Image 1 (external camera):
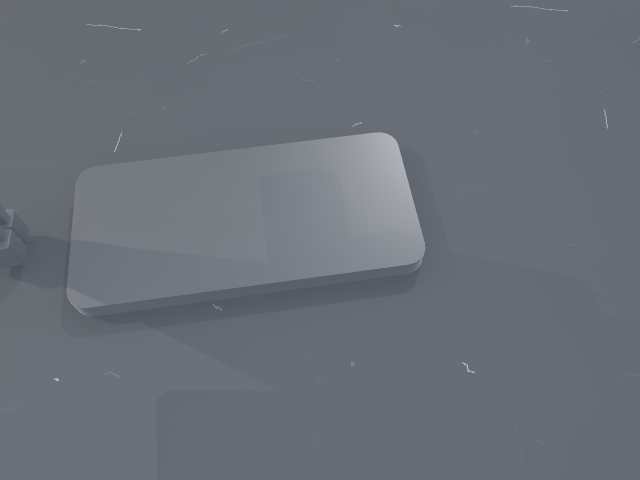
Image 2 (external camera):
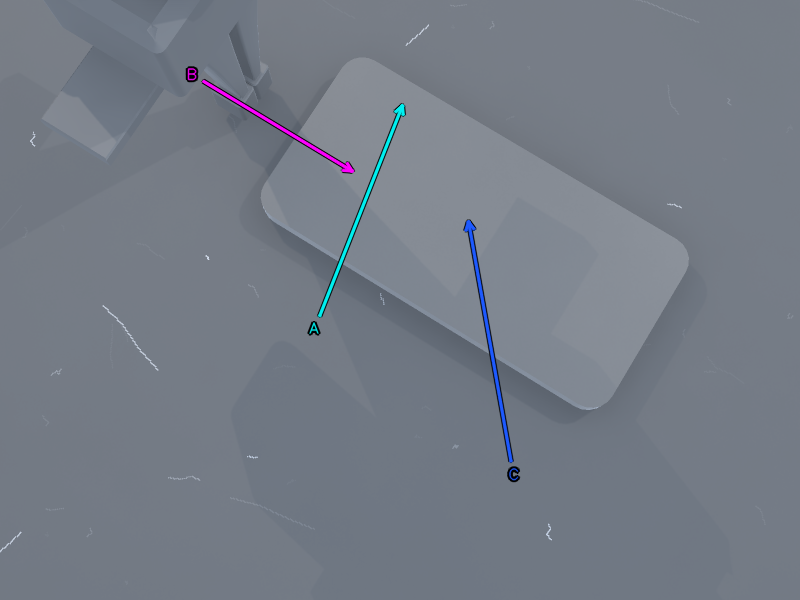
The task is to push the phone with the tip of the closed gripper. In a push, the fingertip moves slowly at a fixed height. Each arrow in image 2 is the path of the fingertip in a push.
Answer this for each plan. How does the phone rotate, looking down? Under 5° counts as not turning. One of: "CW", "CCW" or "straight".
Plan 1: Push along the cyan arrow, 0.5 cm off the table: CW
